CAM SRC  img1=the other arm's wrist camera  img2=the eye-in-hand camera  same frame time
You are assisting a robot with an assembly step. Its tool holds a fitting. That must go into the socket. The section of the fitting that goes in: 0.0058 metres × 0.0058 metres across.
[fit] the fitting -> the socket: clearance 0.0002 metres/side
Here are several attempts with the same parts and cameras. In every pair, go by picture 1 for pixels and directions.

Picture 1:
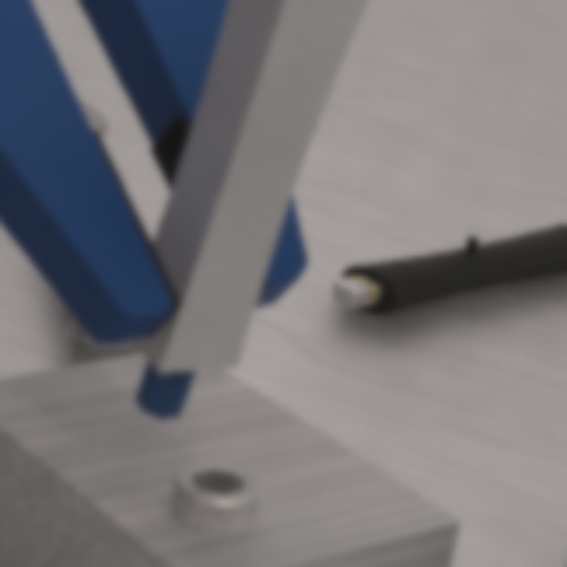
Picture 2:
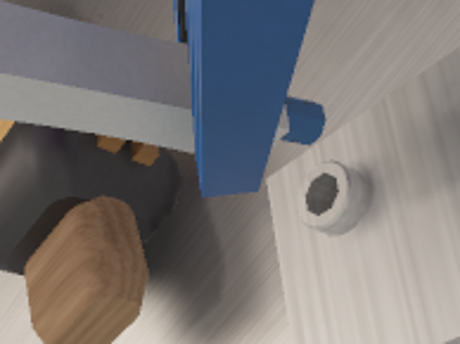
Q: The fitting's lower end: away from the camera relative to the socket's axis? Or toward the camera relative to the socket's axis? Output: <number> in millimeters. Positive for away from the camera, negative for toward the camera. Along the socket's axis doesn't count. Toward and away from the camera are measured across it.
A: 2.3
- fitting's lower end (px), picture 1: x=158, y=405
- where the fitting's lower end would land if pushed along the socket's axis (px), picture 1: x=151, y=466

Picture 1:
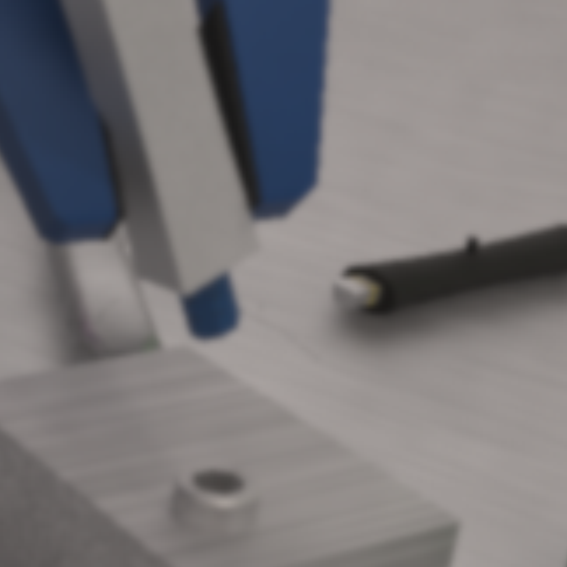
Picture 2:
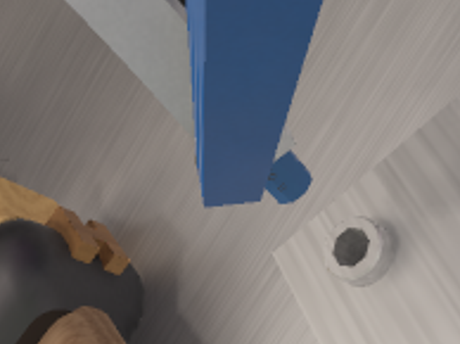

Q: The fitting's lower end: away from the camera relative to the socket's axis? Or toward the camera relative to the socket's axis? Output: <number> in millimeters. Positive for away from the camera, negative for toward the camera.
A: 1.5
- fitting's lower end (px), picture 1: x=215, y=327
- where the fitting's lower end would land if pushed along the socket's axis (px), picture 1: x=196, y=473

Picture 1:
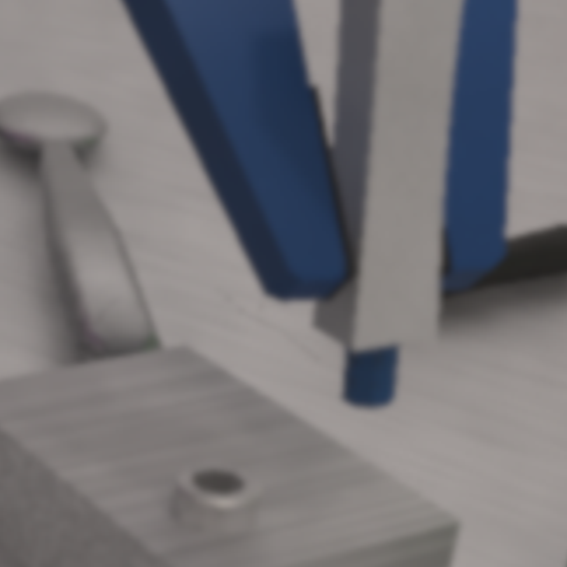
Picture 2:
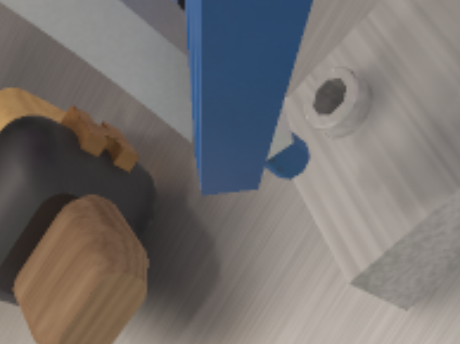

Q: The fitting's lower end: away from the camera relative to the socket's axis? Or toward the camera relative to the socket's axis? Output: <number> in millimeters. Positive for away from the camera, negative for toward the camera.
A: 5.4
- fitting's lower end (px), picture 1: x=368, y=399
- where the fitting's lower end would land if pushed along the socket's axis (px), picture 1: x=353, y=480
